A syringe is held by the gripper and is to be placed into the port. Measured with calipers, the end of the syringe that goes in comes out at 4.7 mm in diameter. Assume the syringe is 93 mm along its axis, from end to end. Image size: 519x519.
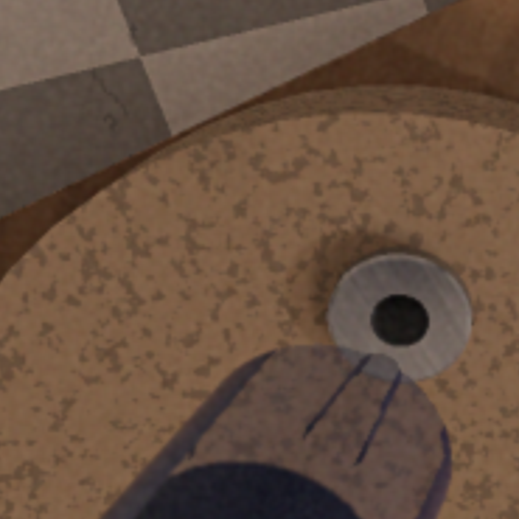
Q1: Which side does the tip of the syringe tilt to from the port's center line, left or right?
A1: right
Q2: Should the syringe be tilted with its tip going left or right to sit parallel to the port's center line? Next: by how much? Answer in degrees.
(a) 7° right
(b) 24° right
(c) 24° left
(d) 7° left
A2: d
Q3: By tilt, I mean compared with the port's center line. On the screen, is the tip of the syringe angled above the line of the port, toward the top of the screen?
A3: Yes
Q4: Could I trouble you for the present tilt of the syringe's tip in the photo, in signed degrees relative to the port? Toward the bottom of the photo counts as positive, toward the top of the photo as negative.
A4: -3°
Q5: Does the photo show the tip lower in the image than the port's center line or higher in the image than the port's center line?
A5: higher
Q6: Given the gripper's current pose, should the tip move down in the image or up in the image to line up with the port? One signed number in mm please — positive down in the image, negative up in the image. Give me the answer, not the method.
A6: 1.1
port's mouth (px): (400, 320)
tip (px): (378, 374)
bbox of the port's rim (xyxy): [370, 294, 429, 346]
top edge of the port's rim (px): (396, 294)
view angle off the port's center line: 15°
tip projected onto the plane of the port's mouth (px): (398, 309)
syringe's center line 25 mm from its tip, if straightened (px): (348, 470)
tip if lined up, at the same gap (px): (380, 386)
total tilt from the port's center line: 8°
